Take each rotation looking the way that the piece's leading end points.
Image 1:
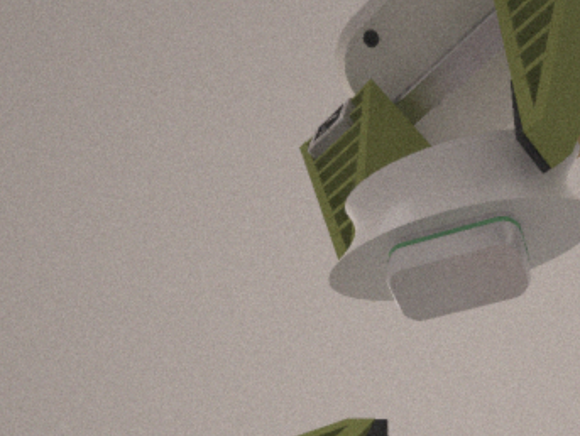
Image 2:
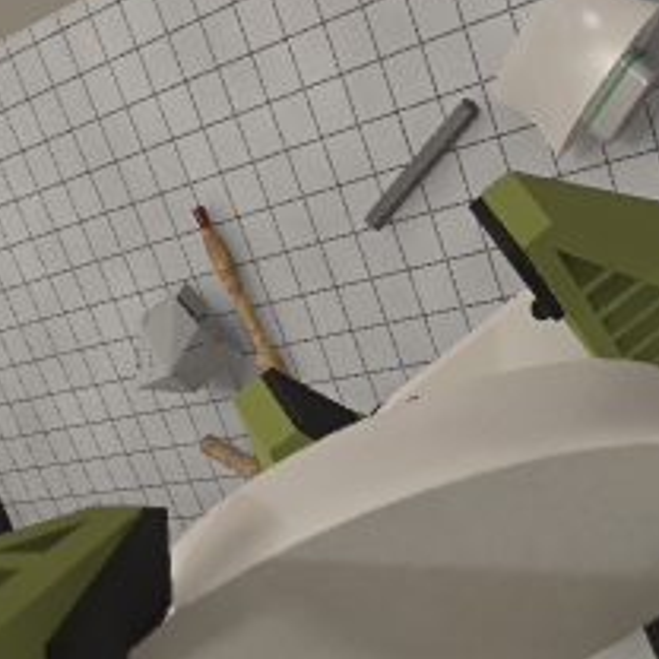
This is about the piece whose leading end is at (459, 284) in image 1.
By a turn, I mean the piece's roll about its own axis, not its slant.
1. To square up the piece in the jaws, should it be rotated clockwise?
Yes

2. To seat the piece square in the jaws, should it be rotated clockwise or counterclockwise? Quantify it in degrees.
Clockwise, 23.1°
